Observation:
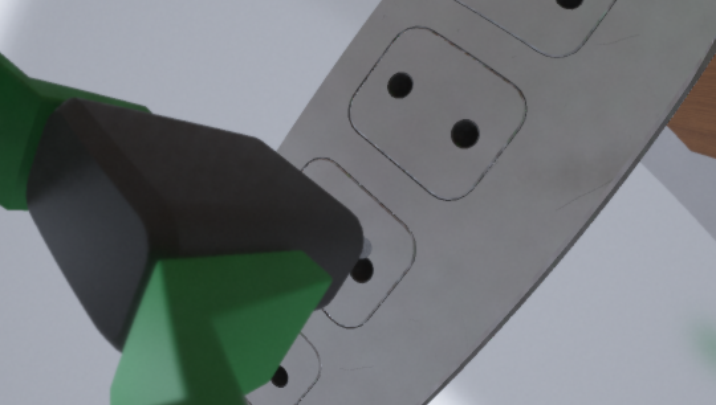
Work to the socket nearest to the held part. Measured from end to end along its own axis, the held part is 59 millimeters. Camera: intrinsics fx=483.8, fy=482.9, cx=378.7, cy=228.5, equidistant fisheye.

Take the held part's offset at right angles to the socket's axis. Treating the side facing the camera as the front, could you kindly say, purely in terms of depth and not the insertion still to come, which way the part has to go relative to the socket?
Toward the back
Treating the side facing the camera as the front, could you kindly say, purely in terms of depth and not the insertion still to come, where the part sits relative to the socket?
In front of it
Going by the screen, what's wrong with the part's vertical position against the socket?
It's high
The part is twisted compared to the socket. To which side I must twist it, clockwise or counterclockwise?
Clockwise
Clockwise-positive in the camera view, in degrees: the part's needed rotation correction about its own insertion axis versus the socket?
5°
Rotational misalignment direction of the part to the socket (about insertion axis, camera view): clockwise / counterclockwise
counterclockwise
